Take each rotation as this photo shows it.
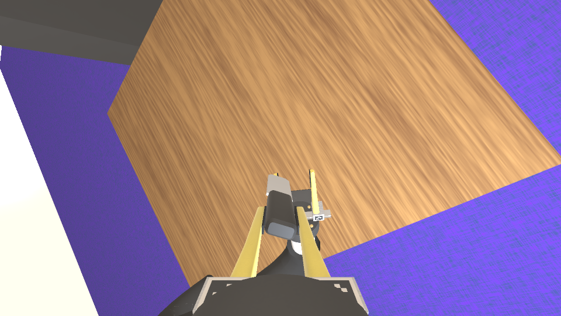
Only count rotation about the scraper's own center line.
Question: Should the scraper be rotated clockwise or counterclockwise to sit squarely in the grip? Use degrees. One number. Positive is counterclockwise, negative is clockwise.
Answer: 18
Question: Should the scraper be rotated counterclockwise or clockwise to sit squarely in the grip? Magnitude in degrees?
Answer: 18° counterclockwise
